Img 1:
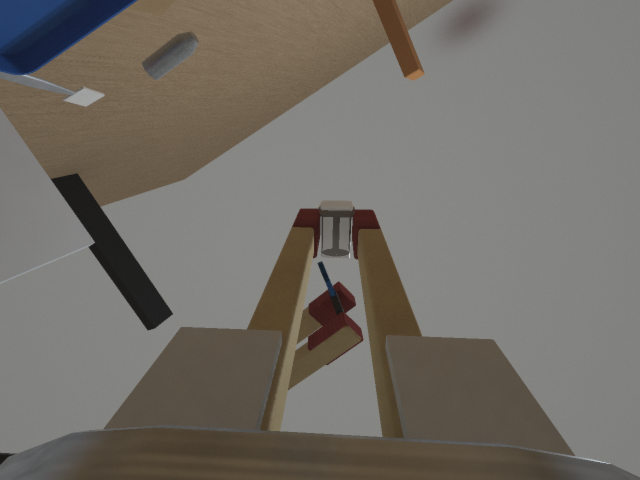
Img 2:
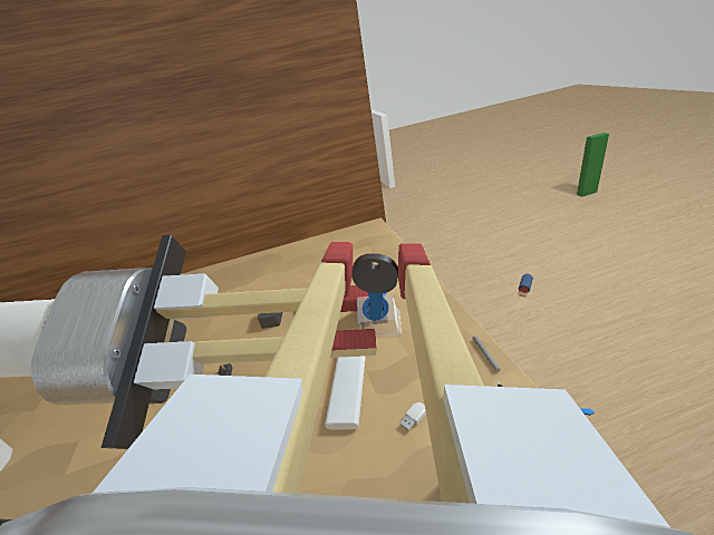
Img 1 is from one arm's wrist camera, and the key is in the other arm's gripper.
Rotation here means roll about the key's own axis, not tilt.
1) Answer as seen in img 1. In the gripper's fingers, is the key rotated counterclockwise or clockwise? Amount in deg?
Counterclockwise, 6 degrees
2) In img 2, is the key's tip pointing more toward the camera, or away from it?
Away
